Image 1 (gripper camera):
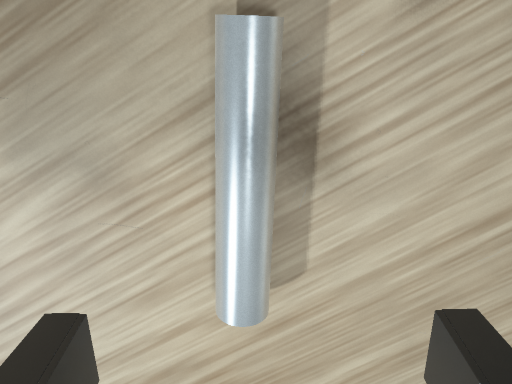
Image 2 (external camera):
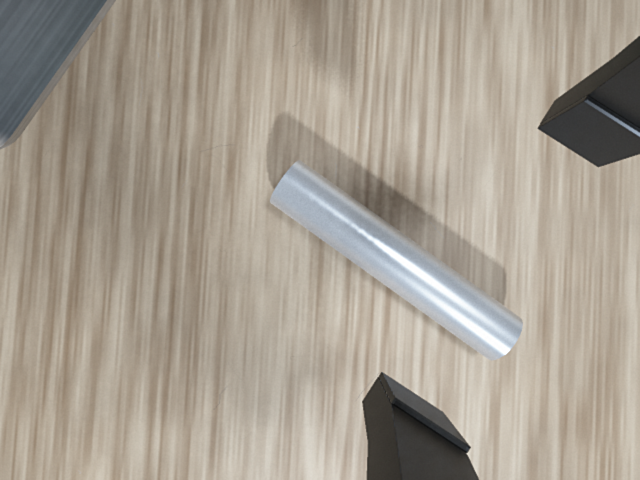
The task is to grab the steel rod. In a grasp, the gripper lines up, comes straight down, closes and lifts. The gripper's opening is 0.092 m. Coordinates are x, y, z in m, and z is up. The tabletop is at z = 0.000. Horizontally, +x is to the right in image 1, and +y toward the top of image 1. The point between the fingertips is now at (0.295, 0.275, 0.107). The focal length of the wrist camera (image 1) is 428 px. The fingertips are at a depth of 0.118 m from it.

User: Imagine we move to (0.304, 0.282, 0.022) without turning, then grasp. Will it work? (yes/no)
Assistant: no

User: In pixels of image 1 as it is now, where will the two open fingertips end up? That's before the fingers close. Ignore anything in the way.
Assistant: (177, 204) and (379, 201)

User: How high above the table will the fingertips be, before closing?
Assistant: 0.022 m
